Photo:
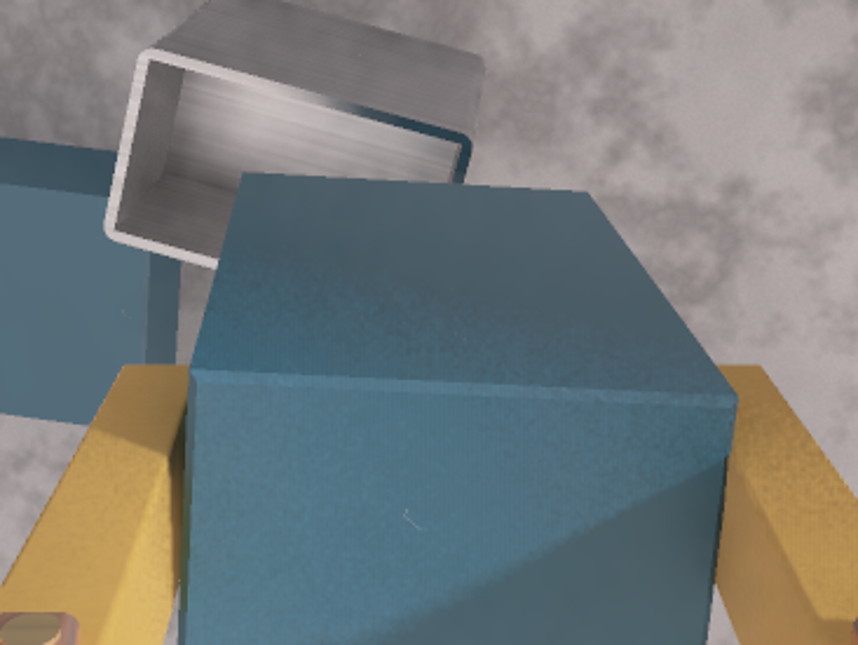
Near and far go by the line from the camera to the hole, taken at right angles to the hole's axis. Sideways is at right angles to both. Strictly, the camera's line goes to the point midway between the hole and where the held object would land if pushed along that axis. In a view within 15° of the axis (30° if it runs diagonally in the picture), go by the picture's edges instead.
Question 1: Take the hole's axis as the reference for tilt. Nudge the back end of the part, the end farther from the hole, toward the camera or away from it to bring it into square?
Away from it
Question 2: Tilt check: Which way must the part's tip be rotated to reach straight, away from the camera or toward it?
The tip must be rotated 7° toward the camera.
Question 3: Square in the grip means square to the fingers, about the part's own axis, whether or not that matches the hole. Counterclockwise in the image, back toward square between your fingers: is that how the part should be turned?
Yes
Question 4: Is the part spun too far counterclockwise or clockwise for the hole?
Counterclockwise
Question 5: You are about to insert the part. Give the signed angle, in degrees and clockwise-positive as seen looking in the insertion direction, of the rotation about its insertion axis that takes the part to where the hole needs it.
+10°
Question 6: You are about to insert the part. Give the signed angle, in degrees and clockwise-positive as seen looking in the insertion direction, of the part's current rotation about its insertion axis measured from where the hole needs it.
-10°
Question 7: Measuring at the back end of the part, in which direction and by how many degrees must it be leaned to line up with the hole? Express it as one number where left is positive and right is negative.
+6°
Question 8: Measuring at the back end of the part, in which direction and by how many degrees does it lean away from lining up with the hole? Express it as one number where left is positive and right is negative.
-6°
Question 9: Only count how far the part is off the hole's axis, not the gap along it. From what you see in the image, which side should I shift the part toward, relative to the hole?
The left
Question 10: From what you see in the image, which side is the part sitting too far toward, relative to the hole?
The right
